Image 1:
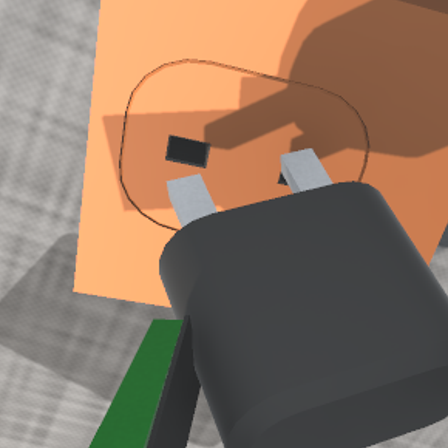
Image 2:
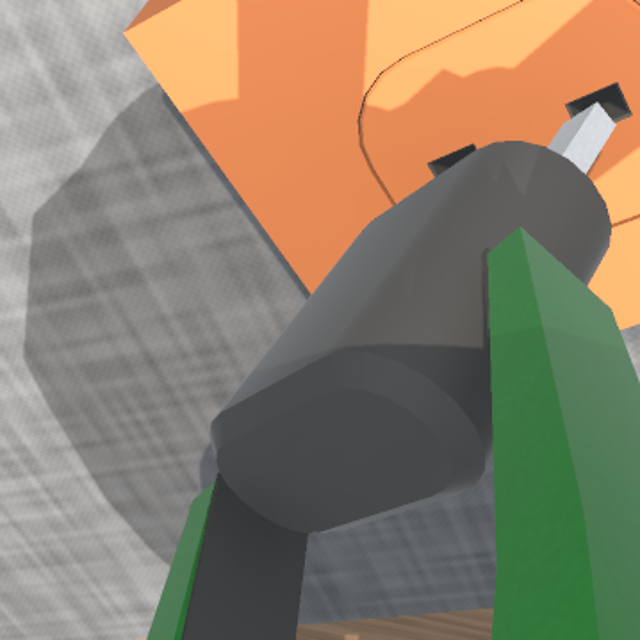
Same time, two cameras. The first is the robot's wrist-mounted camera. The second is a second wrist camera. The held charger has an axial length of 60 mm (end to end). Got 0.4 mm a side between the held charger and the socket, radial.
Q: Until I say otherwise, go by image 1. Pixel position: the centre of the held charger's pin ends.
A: (240, 171)
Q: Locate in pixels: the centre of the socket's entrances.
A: (245, 163)
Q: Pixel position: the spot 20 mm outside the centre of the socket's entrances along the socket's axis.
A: (245, 222)
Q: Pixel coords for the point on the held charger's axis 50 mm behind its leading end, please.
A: (341, 367)
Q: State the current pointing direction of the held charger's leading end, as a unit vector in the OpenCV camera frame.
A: [-0.39, -0.74, 0.55]
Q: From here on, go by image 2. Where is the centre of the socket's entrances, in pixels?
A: (526, 140)
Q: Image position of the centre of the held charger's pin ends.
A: (533, 158)
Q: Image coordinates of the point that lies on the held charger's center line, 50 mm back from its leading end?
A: (368, 402)
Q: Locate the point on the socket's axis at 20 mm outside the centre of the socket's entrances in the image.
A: (517, 216)
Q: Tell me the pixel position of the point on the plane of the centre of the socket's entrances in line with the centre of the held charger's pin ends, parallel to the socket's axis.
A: (535, 142)
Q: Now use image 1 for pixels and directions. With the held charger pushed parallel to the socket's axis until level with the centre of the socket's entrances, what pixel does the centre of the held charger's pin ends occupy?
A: (240, 158)
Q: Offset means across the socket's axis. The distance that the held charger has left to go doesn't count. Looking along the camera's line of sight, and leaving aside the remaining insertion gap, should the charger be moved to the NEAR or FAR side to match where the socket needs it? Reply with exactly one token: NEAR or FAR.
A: FAR
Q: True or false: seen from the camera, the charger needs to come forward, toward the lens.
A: False
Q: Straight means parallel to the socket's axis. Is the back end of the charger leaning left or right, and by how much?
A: Right, 18.1°
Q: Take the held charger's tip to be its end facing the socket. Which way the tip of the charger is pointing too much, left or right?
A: It points too much to the left.
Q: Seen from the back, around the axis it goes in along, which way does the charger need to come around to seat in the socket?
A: Clockwise
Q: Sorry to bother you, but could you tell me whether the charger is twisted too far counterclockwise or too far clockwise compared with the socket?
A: Counterclockwise
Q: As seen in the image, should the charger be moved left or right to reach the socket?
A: Right
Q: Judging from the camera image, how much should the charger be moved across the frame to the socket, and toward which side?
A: 0.8 mm toward the right
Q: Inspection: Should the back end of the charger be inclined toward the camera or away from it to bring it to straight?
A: The back end should be inclined 7.3° toward the camera.
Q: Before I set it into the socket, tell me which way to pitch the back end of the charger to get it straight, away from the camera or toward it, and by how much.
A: Toward the camera by 7.3°
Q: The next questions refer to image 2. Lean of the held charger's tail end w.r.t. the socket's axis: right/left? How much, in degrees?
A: Left, 18.1°
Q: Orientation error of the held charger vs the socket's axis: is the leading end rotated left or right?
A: Right
